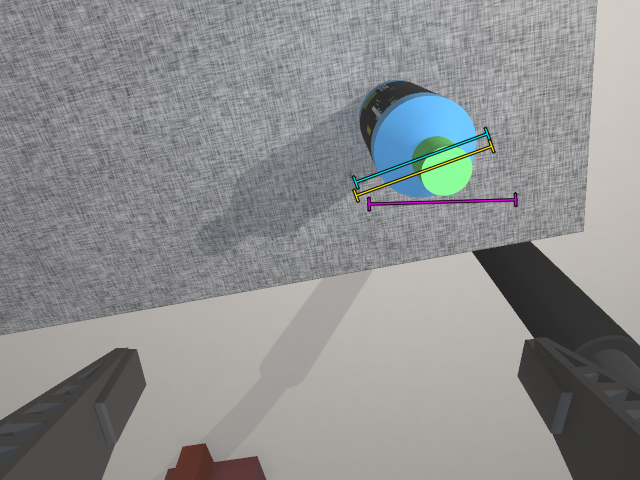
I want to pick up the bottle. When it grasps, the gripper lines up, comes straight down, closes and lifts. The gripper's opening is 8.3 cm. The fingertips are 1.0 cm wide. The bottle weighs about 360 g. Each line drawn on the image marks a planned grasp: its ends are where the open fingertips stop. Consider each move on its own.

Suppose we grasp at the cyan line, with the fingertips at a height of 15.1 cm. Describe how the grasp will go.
It's held firmly, and lifts cleanly.

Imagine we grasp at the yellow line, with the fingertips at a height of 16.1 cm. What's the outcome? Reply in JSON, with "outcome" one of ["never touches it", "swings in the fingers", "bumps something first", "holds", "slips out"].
{"outcome": "holds"}
